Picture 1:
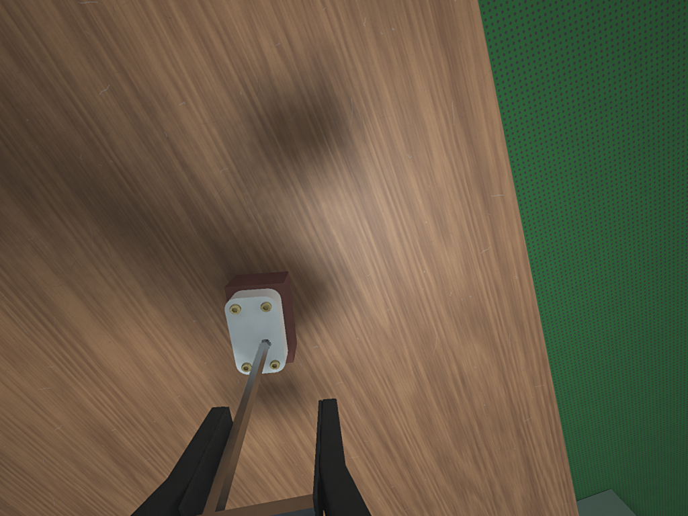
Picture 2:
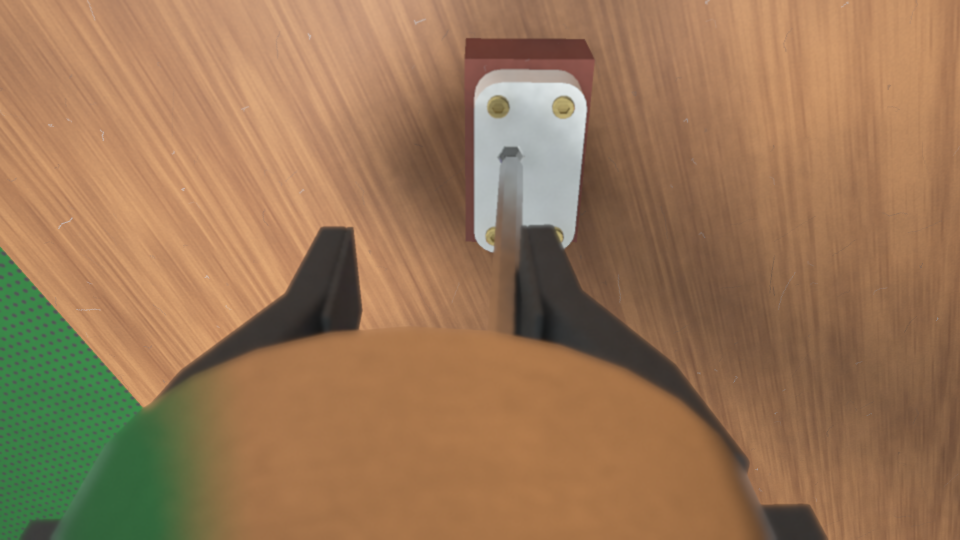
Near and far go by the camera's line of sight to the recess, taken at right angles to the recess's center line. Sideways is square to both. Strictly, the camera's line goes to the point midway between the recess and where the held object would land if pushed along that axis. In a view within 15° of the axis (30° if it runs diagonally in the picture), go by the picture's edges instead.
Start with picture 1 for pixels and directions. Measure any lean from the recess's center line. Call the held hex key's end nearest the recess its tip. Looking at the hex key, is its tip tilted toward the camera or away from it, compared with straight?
away
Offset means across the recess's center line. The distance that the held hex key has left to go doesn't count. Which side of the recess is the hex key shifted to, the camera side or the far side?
The camera side, 0.8 mm.
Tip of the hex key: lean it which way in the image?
Right
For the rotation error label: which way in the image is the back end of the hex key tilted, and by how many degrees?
Right, 2°
